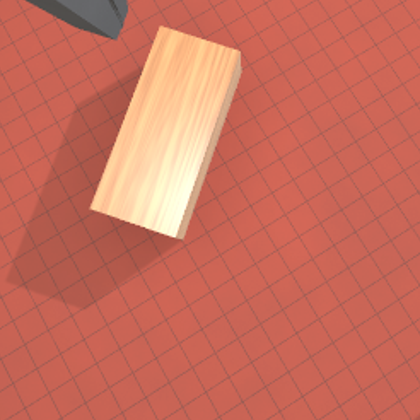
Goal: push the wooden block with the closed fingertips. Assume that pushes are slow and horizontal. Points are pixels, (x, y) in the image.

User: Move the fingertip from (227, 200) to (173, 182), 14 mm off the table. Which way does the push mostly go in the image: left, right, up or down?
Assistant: left

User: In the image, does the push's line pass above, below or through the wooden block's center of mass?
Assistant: Below it

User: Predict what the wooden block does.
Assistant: It slides, and turns clockwise by about 20° (seen from above).
